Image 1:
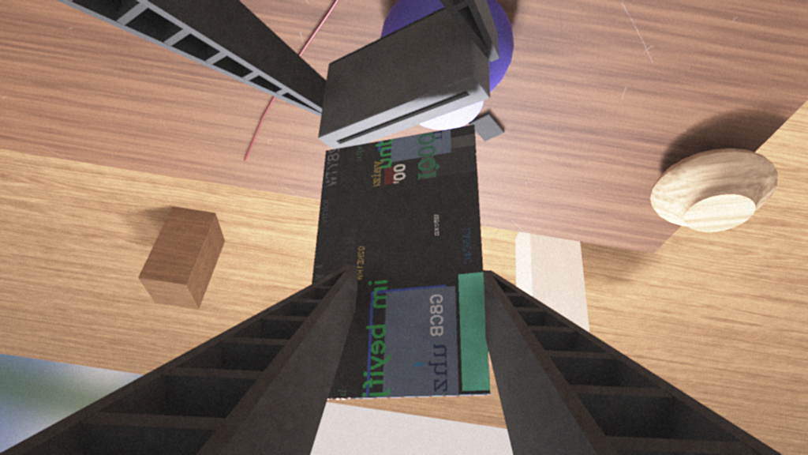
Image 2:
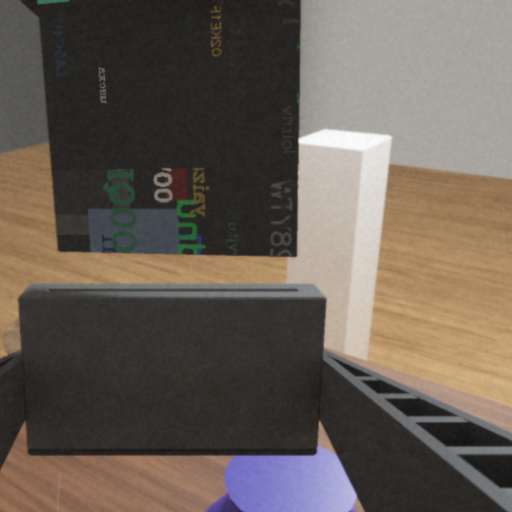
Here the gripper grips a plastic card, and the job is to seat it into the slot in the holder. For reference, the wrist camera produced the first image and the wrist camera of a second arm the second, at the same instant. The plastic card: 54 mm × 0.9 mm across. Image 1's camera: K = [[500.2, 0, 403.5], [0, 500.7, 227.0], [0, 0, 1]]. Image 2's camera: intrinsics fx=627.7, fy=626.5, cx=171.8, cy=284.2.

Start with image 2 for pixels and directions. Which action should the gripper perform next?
Roll the plastic card 16 degrees counterclockwise, as seen from its tail end. Then push it straight in.
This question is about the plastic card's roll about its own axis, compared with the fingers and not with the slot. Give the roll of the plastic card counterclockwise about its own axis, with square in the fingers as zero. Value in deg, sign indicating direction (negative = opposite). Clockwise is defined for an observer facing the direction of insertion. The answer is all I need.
16
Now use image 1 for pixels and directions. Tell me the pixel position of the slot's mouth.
[398, 119]
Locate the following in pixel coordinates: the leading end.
[397, 138]
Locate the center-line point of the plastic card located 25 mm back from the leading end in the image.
[395, 200]
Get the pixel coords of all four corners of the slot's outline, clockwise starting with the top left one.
[340, 140], [463, 93], [465, 95], [342, 142]
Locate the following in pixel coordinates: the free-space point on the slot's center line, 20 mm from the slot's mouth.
[395, 167]
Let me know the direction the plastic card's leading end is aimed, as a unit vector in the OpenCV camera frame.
[0.02, -0.89, 0.45]
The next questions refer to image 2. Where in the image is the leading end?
[171, 254]
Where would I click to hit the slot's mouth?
[172, 289]
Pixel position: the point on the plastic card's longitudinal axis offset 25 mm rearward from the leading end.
[167, 136]
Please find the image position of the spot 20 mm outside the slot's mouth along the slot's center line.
[172, 199]
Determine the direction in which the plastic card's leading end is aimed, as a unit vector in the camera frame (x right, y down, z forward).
[0.03, 0.97, 0.25]
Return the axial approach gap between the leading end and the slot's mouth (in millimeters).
8.1
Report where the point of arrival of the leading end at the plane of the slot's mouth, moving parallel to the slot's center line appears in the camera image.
[171, 289]
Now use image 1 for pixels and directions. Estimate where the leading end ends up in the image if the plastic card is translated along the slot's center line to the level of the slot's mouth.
[398, 119]
